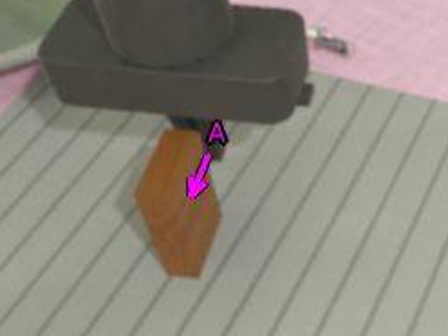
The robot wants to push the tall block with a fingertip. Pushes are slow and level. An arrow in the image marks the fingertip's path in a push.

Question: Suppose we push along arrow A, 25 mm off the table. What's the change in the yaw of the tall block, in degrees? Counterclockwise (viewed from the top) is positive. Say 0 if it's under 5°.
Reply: 0

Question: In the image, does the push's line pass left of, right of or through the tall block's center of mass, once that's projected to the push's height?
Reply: Through it

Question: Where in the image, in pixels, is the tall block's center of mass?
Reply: (182, 205)

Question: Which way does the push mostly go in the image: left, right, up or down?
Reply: down

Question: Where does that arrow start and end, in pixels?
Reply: From (208, 155) to (191, 194)
